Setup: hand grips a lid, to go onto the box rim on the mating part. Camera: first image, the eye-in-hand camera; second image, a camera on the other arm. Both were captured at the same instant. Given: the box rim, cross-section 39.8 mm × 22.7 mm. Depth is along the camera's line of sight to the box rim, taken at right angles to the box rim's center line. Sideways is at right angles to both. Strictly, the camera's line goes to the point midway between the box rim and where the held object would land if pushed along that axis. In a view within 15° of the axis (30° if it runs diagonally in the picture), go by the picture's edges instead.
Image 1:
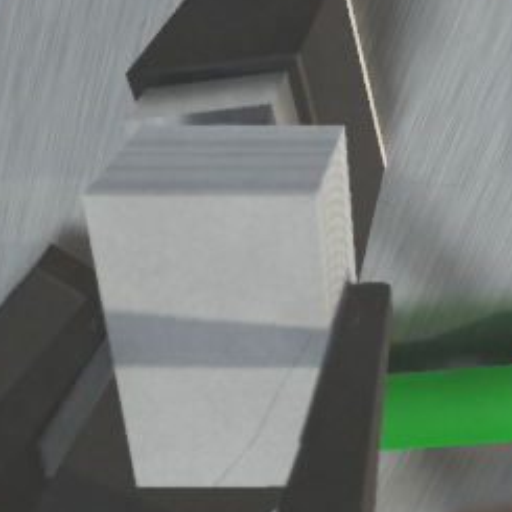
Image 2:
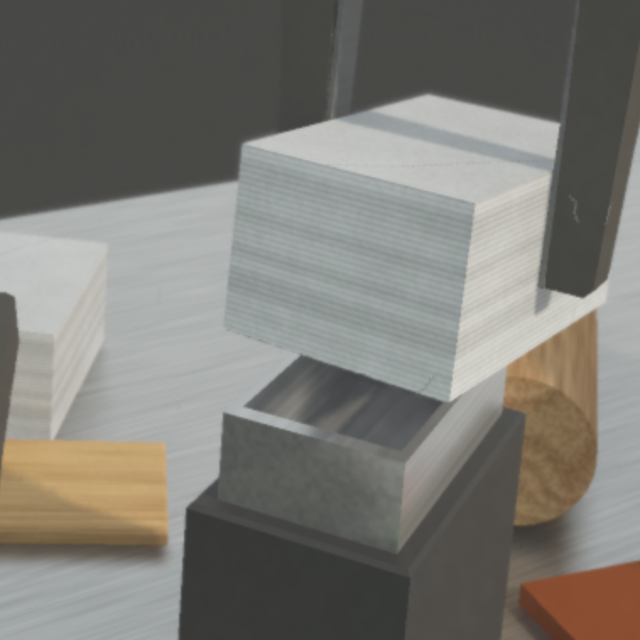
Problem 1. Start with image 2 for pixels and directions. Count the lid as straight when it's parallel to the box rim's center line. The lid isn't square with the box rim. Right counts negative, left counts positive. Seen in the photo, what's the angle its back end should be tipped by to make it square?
2°

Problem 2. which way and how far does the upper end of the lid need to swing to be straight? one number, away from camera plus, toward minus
-4°

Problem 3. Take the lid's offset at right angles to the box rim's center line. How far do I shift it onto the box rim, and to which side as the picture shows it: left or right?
5.5 mm to the left

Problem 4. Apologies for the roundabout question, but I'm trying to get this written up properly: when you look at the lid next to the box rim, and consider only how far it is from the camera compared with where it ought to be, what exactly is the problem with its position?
It's too close to the camera

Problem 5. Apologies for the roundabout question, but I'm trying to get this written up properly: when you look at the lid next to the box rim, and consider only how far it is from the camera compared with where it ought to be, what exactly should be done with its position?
Move it farther from the camera

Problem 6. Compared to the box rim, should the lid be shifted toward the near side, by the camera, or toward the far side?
Toward the far side, 3.7 mm.

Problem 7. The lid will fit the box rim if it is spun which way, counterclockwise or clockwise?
counterclockwise

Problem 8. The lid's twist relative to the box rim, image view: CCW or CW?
CW
